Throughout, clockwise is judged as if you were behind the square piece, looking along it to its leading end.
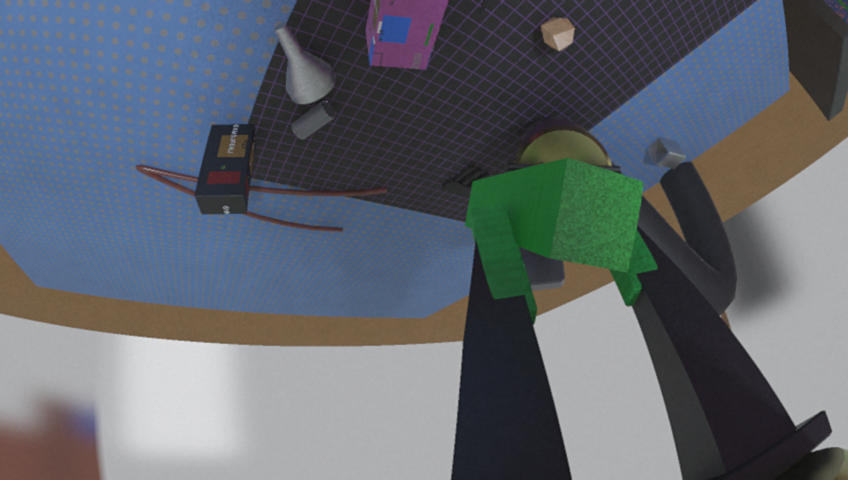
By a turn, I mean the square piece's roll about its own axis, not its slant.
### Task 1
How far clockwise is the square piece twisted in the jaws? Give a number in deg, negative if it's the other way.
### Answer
19
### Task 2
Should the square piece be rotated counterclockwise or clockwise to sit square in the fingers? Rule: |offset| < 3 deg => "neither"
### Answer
Counterclockwise
